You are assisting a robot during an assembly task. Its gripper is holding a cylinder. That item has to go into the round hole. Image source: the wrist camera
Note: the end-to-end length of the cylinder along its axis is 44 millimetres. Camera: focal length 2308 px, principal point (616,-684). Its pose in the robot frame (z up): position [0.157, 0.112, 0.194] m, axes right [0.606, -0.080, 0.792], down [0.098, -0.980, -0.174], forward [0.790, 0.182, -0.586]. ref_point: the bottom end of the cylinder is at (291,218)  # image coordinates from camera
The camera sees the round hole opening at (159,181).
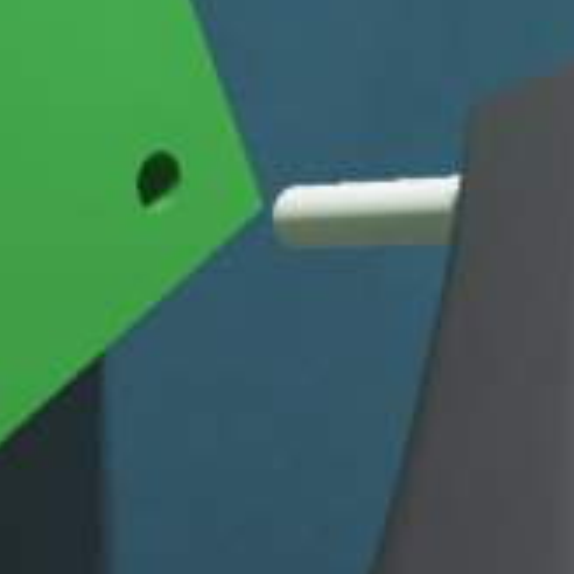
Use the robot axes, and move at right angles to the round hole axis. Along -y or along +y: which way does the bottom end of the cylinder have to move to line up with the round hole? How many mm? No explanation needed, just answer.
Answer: 1.8 mm +y
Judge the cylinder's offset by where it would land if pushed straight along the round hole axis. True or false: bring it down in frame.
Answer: False
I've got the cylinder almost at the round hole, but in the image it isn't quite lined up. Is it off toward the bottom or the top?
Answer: bottom
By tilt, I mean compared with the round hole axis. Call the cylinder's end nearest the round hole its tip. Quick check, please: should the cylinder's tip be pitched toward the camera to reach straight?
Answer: Yes
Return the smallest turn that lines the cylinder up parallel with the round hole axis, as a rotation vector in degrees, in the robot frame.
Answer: [5, 2, 0]
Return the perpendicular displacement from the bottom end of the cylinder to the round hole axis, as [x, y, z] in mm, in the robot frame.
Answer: [0.6, 1.8, 0.0]
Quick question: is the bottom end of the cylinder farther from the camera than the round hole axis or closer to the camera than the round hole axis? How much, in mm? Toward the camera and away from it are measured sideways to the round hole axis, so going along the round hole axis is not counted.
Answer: 0.2 mm closer
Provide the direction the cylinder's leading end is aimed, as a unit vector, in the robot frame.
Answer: [0.04, -0.09, -0.99]
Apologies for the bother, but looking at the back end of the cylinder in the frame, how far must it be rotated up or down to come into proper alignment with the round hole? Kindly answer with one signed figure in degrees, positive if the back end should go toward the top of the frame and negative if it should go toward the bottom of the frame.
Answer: -5°
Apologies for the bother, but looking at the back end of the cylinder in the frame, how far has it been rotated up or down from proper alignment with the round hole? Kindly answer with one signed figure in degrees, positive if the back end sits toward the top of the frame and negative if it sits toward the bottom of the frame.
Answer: +5°
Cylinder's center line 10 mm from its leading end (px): (388,213)
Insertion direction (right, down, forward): [-0.79, 0.17, 0.59]
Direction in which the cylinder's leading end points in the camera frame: [-0.75, 0.27, 0.60]
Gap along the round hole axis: 14.6 mm
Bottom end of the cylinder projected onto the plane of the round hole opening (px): (154,207)
